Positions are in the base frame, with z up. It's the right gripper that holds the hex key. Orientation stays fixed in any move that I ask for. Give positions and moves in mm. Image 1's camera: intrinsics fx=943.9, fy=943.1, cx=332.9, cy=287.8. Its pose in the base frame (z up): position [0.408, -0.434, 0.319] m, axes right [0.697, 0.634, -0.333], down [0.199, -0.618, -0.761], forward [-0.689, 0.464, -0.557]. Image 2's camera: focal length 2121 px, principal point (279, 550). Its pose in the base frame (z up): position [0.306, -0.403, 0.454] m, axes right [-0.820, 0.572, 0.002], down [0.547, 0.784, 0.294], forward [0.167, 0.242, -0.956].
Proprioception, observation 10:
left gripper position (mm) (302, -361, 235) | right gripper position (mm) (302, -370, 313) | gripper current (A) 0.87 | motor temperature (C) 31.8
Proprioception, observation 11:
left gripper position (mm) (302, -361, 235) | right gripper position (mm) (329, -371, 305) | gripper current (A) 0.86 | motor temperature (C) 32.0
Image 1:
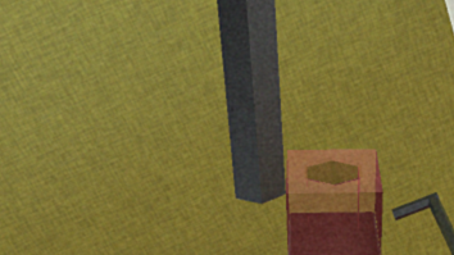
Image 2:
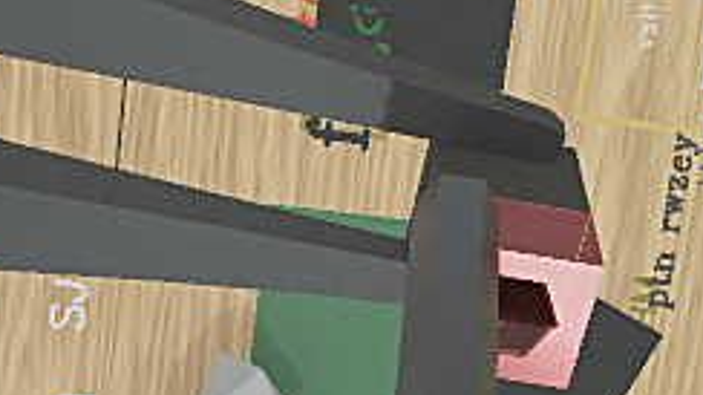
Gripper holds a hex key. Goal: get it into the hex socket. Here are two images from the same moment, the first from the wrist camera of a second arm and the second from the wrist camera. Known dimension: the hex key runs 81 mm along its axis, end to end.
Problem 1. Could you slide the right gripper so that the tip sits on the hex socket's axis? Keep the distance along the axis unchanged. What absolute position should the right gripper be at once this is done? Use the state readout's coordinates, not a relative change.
(331, -359, 301)
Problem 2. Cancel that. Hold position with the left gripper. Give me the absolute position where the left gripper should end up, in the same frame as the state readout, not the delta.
(302, -361, 235)
